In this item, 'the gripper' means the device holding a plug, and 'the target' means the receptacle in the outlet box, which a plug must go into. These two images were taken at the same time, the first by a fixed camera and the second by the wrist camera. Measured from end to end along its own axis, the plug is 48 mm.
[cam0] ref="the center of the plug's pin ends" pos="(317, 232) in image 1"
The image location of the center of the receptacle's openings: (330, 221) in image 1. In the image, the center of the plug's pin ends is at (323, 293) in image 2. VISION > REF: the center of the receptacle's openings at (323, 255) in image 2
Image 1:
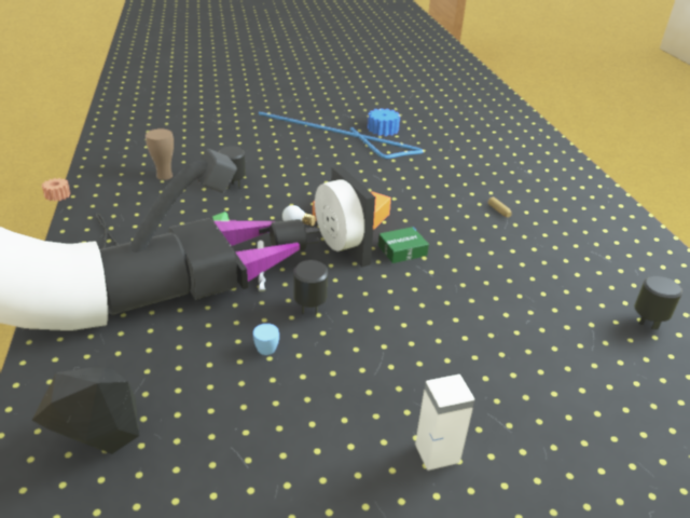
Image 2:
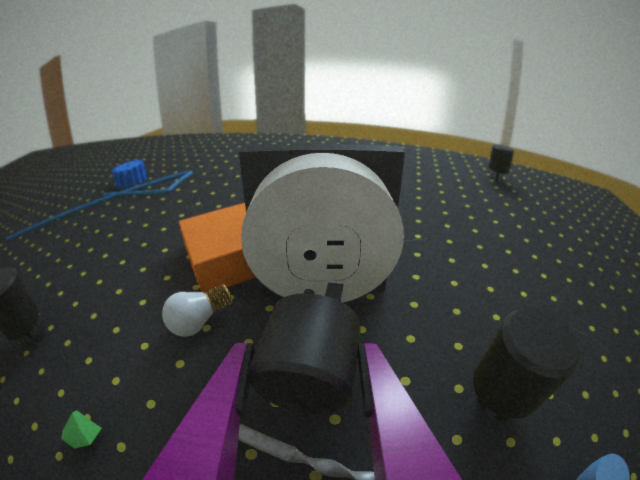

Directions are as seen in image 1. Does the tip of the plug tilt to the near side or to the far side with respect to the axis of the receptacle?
near side

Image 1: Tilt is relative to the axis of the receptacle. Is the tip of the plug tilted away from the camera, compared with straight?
No

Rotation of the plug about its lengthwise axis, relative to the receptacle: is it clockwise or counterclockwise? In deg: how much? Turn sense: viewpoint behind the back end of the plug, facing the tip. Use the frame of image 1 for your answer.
0°

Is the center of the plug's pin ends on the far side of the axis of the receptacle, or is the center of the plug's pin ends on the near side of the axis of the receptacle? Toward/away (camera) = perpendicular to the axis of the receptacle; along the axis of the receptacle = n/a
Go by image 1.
far side

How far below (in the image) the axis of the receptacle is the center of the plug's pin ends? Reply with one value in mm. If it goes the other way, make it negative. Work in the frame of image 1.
7

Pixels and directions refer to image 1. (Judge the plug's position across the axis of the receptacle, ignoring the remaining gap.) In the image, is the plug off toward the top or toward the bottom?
Bottom

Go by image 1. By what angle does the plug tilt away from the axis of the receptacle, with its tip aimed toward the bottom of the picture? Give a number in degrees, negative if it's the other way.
6

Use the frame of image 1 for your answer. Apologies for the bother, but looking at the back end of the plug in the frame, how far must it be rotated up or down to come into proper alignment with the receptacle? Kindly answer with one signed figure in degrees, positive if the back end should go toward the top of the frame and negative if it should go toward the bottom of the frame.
-6°

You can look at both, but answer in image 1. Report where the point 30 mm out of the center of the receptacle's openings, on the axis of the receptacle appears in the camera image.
(304, 228)

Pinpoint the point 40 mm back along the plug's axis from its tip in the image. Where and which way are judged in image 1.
(279, 237)

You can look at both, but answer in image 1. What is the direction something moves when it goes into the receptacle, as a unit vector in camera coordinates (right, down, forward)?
[0.87, -0.25, 0.42]

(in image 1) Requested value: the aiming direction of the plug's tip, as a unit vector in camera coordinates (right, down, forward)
[0.95, -0.15, 0.28]

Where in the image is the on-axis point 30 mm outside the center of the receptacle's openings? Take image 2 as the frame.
(325, 303)

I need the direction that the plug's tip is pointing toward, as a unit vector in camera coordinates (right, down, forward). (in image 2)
[0.18, -0.53, 0.83]

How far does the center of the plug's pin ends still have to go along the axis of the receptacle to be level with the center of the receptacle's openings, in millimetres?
15 mm

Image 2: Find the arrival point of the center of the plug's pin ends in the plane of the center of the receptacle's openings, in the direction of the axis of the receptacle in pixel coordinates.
(322, 272)

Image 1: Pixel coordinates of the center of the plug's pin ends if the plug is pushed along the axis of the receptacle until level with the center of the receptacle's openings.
(329, 229)

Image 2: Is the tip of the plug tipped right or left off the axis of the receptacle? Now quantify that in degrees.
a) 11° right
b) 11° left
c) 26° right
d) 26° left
a

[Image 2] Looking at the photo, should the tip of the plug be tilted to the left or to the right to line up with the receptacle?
To the left.
